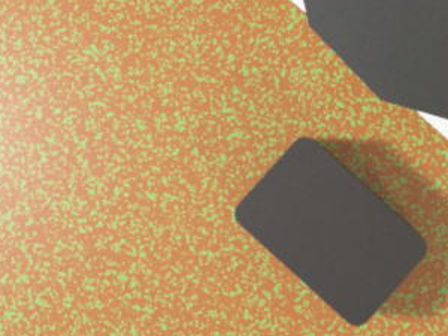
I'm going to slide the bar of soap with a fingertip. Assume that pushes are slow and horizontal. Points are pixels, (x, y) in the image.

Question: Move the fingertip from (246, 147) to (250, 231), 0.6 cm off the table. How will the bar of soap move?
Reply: It slides, and turns counterclockwise by about 25° (seen from above).
